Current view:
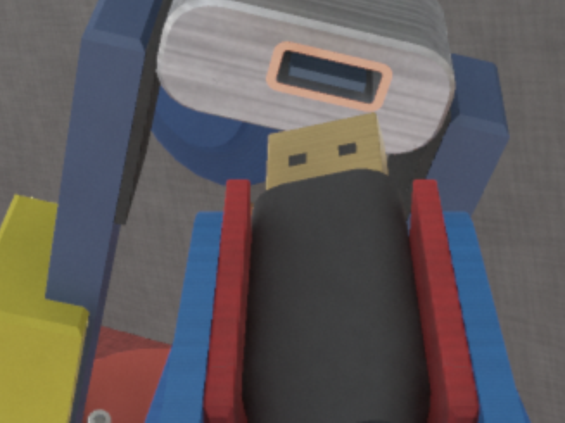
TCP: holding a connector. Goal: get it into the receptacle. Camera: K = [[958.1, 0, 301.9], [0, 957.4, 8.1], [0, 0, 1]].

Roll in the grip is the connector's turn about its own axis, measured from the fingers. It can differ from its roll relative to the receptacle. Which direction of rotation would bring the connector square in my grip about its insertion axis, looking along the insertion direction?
Clockwise
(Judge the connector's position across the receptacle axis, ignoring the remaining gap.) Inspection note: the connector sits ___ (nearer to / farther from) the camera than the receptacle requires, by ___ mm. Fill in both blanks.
Nearer to, 1.6 mm
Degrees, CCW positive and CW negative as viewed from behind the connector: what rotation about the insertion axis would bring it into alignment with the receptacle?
-28.6°
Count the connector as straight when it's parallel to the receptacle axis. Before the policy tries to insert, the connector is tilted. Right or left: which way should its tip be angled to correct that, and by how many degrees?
Right, 2.7 degrees
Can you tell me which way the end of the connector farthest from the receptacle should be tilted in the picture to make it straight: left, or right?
Left
